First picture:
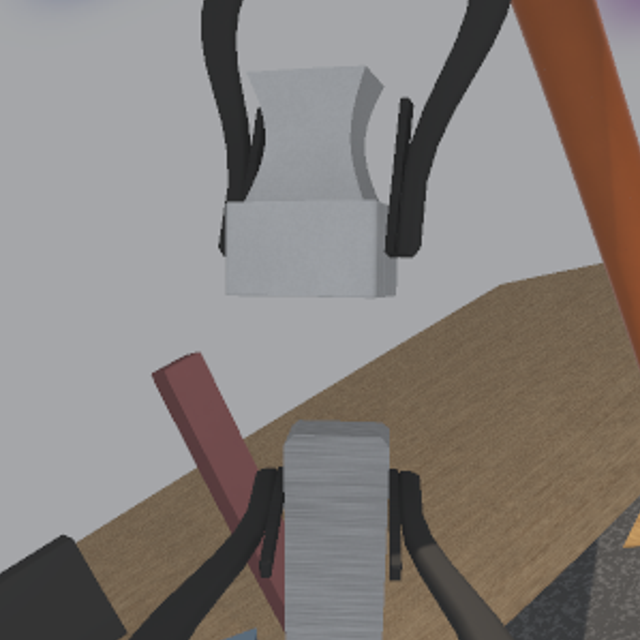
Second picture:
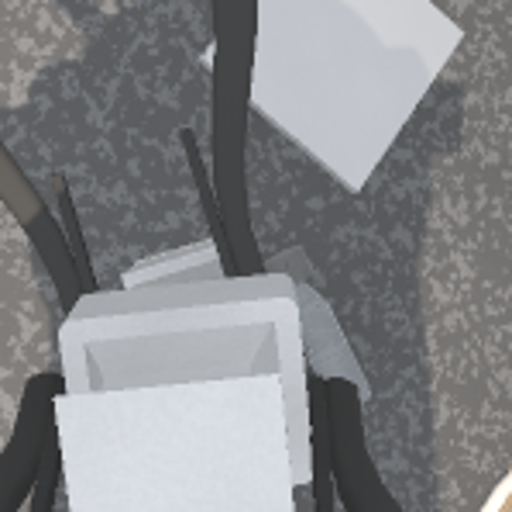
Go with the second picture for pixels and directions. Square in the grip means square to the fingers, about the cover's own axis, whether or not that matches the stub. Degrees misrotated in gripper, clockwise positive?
-7°

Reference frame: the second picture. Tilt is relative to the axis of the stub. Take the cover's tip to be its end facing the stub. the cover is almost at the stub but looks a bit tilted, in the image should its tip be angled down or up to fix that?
its tip should be angled down.

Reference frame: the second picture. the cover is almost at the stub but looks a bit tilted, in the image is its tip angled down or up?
its tip is angled up.

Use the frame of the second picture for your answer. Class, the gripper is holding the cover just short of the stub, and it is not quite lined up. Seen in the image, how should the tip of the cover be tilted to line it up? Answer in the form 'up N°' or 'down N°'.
down 4°

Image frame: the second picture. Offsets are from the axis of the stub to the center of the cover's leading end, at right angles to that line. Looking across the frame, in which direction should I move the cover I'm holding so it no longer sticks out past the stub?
To the left.

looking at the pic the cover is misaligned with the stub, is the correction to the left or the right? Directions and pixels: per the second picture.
to the left

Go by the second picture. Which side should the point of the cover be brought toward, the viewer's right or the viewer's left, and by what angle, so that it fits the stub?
The viewer's right, 2°

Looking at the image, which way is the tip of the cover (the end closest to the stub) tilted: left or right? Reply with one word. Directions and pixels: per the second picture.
left

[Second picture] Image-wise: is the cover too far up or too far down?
Too far up

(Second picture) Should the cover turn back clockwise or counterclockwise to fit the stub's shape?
counterclockwise

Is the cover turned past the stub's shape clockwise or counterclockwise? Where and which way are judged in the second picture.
clockwise
